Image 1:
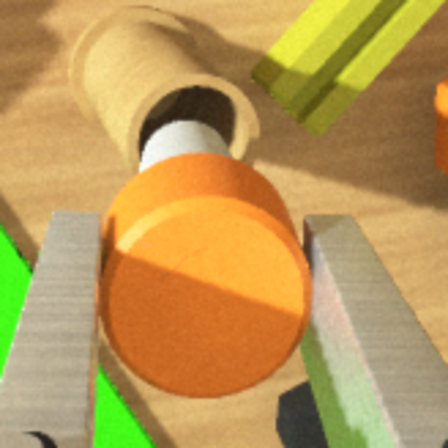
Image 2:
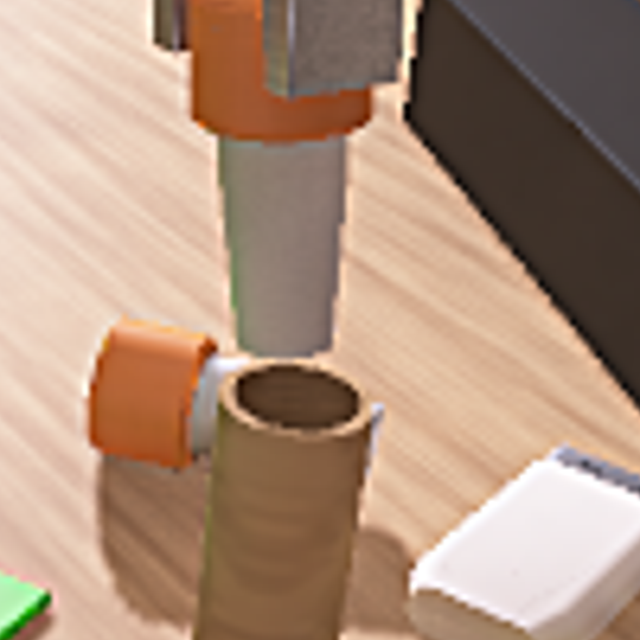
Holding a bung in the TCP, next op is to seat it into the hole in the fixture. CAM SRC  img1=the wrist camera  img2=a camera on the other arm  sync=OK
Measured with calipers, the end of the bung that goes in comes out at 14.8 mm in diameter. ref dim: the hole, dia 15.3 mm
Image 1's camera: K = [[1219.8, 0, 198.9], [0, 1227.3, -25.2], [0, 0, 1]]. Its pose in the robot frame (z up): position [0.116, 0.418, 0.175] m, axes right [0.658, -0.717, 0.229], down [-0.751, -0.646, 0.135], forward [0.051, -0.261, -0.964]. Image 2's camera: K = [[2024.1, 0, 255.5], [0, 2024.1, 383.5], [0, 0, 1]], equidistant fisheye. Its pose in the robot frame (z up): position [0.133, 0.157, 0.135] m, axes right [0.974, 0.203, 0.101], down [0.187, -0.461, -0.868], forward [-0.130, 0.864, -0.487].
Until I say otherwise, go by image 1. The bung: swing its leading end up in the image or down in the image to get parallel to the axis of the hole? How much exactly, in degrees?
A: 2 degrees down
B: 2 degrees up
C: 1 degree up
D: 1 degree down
A
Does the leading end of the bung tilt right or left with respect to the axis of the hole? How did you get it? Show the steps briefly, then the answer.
Leading end at [186, 163]
30 mm back along its center line: [199, 254]
If it were straight, that would be at [247, 243]
The difference has a component of 47.2 px left
At about 9.22 px/mm, that's 47.2 / 9.22 = 5.1 mm
Its back end leans asin(5.1 / 30) = 10° that way, so its leading end points right
Answer: Right
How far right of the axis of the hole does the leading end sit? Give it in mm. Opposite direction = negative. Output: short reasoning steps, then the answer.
Leading end at [186, 163], hole at [194, 141]
Gap along the axis ≈ 6.2 mm
Pushed straight in, it lands at [176, 150]
Its miss has a component of 18.1 px left
Scale that way ≈ 7.27 px/mm
Offset = 18.1 / 7.27 = 2.5 mm
Answer: -2.5
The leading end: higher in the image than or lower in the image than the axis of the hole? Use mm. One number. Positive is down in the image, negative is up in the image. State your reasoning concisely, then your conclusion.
Leading end at [186, 163], hole at [194, 141]
Gap along the axis ≈ 6.2 mm
Pushed straight in, it lands at [176, 150]
Its miss has a component of 7.5 px down in the image
Scale that way ≈ 7.27 px/mm
Offset = 7.5 / 7.27 = 1.0 mm
Answer: 1.0
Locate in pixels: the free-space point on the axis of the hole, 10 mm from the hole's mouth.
[211, 162]
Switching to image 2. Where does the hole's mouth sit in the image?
[297, 396]
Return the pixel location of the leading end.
[284, 342]
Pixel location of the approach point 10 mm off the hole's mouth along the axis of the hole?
[307, 321]
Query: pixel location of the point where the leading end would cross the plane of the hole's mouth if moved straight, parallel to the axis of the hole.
[278, 388]
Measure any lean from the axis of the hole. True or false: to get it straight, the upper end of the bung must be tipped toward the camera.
True
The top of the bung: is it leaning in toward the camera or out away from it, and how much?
Out away from the camera, 7 degrees
